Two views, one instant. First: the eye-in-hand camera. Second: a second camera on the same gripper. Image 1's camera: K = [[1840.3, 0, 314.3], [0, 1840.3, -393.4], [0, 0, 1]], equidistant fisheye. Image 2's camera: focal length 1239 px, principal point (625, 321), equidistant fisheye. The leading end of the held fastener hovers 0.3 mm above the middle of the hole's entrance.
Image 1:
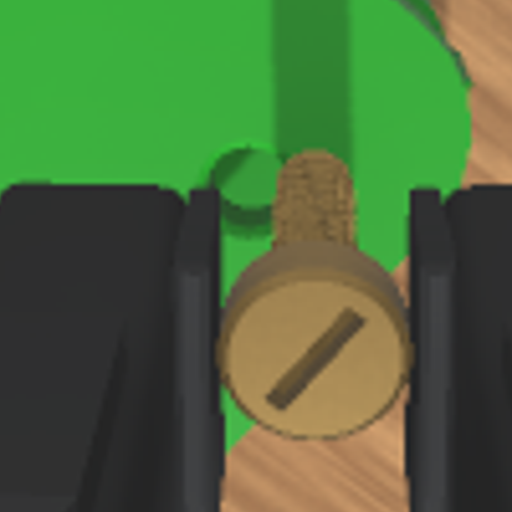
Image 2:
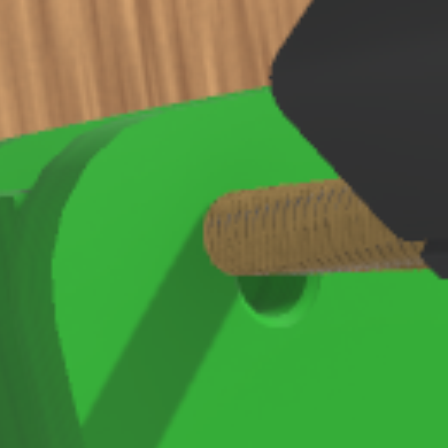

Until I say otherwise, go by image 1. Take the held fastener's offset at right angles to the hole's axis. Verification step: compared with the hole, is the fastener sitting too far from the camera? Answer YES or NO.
NO
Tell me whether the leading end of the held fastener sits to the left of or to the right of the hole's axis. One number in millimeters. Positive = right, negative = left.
5
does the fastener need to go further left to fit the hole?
yes
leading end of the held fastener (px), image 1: (314, 185)
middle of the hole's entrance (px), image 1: (248, 189)
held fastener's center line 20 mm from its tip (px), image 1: (314, 277)
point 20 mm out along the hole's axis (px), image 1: (238, 269)
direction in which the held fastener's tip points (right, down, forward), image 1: [0.00, 0.00, 1.00]
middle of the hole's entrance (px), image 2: (279, 272)
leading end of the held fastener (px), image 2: (234, 233)
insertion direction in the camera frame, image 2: [-0.82, -0.04, 0.57]
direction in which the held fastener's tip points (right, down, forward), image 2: [-0.83, 0.00, 0.55]
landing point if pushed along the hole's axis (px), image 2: (232, 233)
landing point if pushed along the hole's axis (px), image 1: (314, 184)
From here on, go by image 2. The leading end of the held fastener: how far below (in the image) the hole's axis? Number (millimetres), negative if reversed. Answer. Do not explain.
-3
